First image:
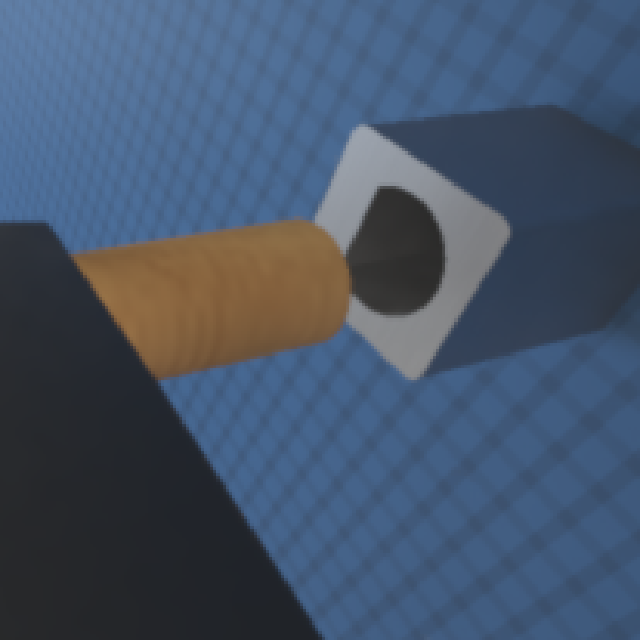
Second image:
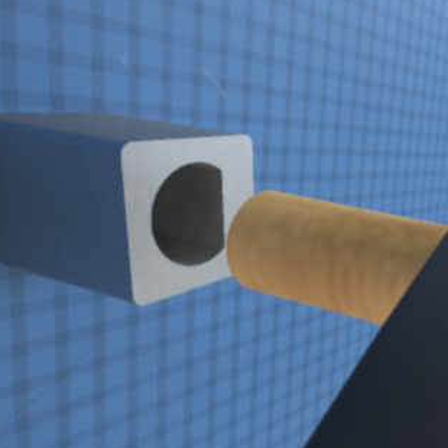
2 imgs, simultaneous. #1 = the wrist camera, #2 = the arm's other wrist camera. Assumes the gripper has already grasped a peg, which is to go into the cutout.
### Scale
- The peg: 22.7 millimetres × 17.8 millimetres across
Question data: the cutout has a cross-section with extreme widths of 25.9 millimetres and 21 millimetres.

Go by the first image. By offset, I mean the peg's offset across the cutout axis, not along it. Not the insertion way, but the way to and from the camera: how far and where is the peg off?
3.8 mm too close to the camera
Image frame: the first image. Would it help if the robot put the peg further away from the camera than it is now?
Yes
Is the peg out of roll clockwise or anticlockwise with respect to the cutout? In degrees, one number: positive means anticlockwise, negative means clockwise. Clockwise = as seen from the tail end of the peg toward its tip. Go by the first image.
13
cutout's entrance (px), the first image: (386, 251)
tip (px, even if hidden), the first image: (306, 280)
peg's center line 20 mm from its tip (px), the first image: (213, 298)
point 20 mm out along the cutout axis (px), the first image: (304, 267)
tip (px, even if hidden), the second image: (261, 239)
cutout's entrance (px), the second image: (197, 214)
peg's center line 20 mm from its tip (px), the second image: (334, 256)
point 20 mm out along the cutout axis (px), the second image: (262, 229)
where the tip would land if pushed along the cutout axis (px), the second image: (182, 221)
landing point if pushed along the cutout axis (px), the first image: (405, 261)
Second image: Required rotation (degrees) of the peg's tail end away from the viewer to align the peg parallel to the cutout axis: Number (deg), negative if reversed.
0
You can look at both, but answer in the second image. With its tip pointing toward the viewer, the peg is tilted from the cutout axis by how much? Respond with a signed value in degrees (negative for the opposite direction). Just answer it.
0
